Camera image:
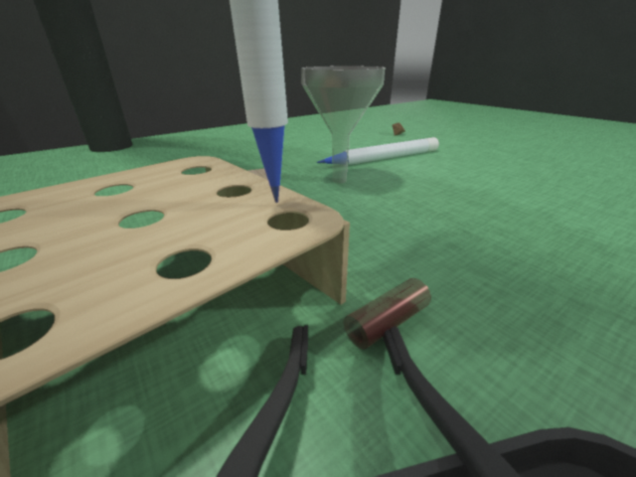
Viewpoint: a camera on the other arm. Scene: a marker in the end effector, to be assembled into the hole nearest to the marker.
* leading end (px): (276, 202)
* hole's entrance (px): (288, 218)
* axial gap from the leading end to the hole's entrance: 1.3 mm
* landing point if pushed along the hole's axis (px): (277, 205)
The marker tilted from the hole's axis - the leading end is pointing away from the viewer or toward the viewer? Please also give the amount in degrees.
1 deg toward
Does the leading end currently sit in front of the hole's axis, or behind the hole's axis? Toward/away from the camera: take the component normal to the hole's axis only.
behind
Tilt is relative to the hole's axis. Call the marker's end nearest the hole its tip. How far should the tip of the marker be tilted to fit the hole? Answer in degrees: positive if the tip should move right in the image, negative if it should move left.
-2°
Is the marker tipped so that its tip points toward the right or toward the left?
Its tip points toward the right.
